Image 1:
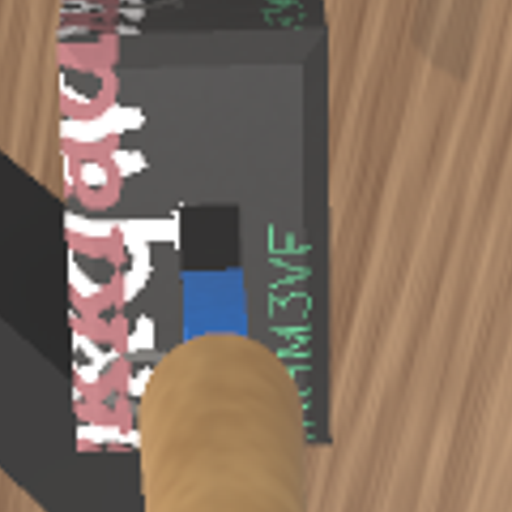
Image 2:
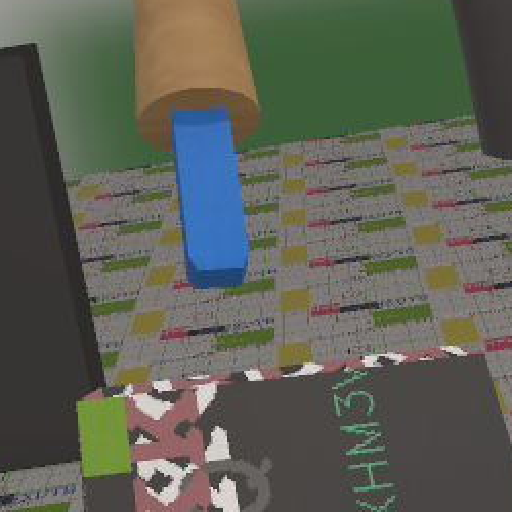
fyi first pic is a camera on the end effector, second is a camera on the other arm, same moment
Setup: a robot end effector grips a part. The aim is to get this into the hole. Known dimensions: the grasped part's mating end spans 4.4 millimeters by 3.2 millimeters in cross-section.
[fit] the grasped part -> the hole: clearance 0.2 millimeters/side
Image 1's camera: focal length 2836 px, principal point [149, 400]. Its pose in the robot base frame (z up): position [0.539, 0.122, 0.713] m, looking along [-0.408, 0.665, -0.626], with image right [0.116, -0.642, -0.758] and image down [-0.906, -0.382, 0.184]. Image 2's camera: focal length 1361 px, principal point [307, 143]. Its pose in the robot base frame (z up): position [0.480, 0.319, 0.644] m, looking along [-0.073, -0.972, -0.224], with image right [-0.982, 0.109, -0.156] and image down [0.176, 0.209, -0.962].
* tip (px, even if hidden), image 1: [212, 299]
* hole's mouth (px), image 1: [210, 243]
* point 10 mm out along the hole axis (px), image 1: [211, 309]
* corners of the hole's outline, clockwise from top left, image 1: [177, 206], [240, 204], [242, 281], [180, 283]
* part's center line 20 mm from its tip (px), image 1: [223, 473]
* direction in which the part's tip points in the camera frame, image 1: [-0.01, -0.44, 0.90]
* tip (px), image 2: [219, 278]
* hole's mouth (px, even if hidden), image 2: [260, 416]
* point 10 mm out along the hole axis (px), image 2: [237, 290]
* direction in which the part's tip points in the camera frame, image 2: [0.15, 0.78, -0.61]
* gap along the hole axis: 11.2 mm
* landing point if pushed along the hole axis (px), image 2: [243, 418]
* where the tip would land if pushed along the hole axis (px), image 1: [211, 225]
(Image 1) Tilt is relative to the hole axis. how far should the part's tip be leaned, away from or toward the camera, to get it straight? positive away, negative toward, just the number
+2°
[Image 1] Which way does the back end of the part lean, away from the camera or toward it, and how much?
Away from the camera, 2 degrees.
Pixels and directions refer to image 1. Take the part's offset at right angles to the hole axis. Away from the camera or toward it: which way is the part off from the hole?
toward
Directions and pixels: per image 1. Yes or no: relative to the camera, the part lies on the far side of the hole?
No
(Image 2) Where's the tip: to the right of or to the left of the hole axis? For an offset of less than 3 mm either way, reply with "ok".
ok
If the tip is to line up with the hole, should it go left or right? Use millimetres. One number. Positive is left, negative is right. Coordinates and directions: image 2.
-1.1
